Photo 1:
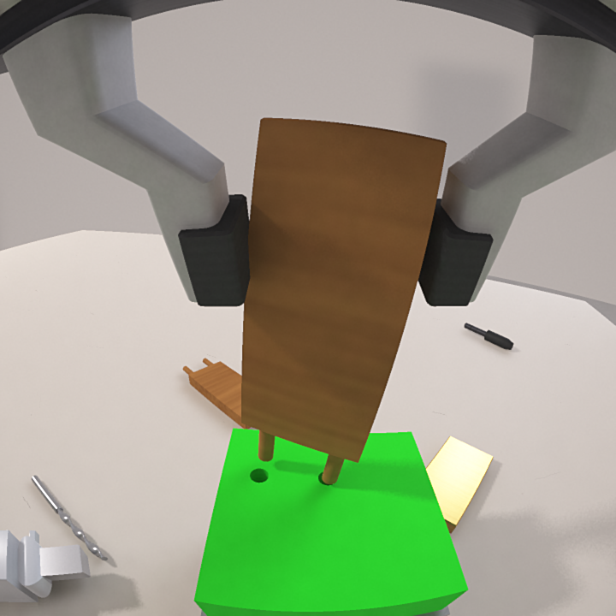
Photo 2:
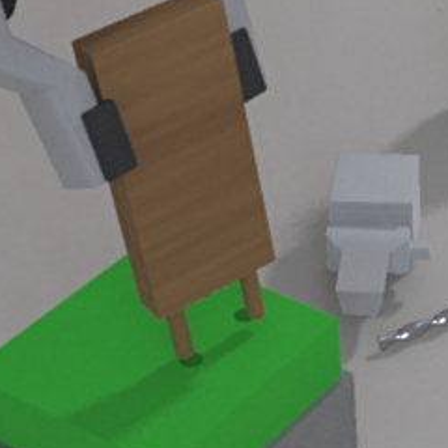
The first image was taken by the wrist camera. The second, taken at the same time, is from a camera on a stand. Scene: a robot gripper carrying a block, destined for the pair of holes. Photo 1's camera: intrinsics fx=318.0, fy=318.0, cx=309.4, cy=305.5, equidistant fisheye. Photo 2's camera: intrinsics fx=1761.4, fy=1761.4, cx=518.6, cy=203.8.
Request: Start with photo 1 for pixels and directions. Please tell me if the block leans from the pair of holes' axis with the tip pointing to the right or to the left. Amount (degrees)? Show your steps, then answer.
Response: Tip at x=296, y=468
50 mm back along its center line: x=326, y=300
If it were straight, that would be at x=307, y=292
The difference has a component of 19.2 px to the right
At about 5.4 px/mm, that's 19.2 / 5.4 = 3.6 mm
Its upper end leans asin(3.6 / 50) = 4° that way, so its tip points to the left
Answer: left, 4°
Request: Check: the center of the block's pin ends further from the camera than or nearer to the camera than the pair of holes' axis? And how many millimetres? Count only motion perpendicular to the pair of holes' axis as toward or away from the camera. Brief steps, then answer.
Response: Photo 1: tip at x=296, y=468, pair of holes at x=293, y=477
Photo 2: tip at x=221, y=335, pair of holes at x=218, y=336
Let g be the gap along the axis, d the offset away from photo 1's camera, and s the offset to the right in photo 1
s ≈ 0.8 mm
In photo 1 it looks 2.5 mm out along the axis: 0.61 g + 0.79 d - 0.01 s = 2.5
In photo 2 it looks 0.3 mm out along the axis: 0.78 g - 0.44 d - 0.44 s = 0.3
Solving: g = 1.8 mm, d = 1.8 mm
Answer: further, 1.8 mm
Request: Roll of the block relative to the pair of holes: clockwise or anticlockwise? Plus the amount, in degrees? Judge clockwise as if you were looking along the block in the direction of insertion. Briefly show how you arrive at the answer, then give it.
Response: Across its tip, its midline runs from x=258, y=454 to x=336, y=481
Matched to the pair of holes, that would run from x=255, y=464 to x=337, y=470
So it's rolled about 19° clockwise
Answer: clockwise, 19°
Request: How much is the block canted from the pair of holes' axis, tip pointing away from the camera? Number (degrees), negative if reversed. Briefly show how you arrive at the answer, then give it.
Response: If it were straight, the block would be seen about 39° from end-on
It's seen about 36° from end-on
Its upper end leans 39 - 36 = 3° nearer to the camera, so its tip points further from the camera
Answer: 3
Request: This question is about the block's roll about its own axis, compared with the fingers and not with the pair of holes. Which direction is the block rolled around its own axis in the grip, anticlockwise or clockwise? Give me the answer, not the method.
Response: clockwise
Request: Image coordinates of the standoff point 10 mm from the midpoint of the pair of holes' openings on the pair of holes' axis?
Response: x=294, y=453
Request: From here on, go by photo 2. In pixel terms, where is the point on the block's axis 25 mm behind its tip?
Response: x=200, y=245
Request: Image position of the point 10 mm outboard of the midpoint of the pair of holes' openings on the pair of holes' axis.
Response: x=214, y=301
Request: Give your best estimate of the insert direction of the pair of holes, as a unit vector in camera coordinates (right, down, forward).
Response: [-0.01, 0.82, 0.57]
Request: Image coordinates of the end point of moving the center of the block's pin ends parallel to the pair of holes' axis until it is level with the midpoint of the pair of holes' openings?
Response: x=222, y=341
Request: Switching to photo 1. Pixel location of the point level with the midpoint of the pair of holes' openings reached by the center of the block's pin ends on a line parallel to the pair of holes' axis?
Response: x=296, y=472
